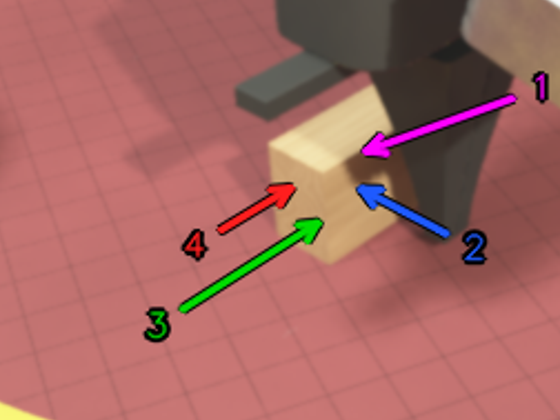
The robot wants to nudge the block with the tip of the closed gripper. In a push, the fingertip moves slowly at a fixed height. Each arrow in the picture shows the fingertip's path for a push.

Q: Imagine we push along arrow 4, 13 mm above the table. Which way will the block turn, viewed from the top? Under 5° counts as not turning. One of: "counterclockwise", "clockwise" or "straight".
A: clockwise
